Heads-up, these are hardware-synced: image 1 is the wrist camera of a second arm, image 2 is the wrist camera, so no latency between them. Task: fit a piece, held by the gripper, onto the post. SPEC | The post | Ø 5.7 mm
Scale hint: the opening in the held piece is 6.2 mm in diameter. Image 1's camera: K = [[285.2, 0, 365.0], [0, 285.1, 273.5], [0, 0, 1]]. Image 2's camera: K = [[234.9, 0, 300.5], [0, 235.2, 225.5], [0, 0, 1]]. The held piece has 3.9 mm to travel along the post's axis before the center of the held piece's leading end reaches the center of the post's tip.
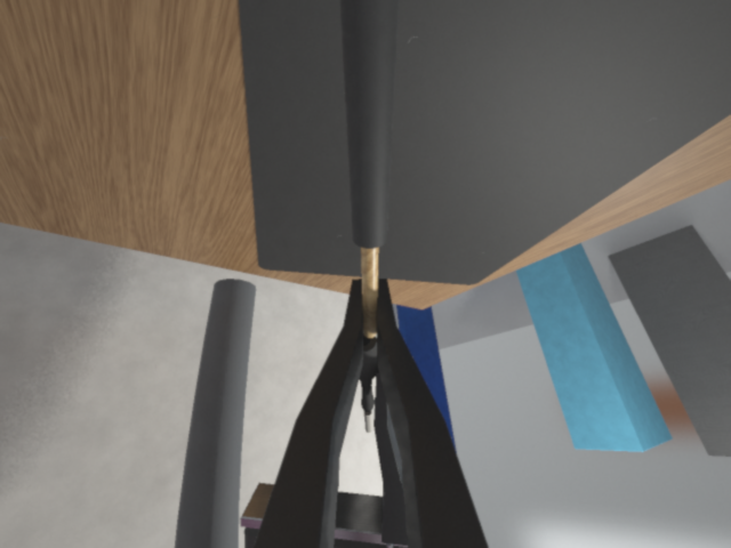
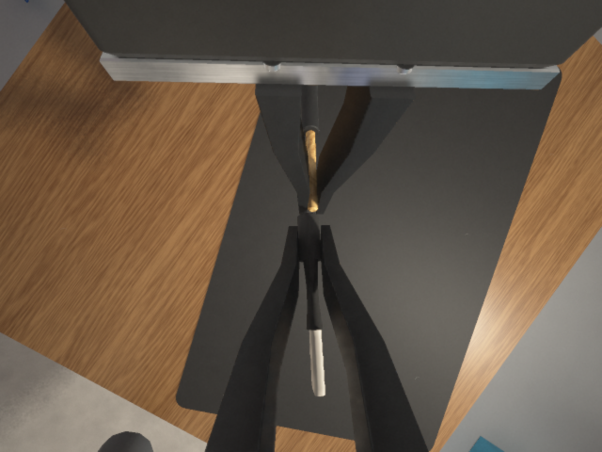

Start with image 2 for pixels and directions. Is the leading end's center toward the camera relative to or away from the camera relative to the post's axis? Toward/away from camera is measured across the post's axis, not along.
Toward

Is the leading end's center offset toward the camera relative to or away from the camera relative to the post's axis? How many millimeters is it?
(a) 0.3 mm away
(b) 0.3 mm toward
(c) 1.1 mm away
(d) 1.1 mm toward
d

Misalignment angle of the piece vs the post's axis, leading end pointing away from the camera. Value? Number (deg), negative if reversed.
3.9

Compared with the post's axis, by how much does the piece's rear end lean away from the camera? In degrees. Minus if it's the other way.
-3.9

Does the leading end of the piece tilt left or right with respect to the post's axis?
Left

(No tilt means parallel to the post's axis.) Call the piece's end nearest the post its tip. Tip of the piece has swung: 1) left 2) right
1
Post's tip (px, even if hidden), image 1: (369, 333)
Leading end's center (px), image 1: (363, 340)
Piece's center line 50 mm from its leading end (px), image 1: (367, 395)
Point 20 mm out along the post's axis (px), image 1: (369, 357)
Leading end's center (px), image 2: (307, 216)
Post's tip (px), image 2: (312, 210)
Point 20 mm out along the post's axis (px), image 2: (313, 245)
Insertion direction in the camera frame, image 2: [-0.02, -0.96, 0.27]
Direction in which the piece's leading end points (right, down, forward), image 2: [-0.05, -0.94, 0.33]
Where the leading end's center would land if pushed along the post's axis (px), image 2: (307, 210)
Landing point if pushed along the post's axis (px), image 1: (363, 335)
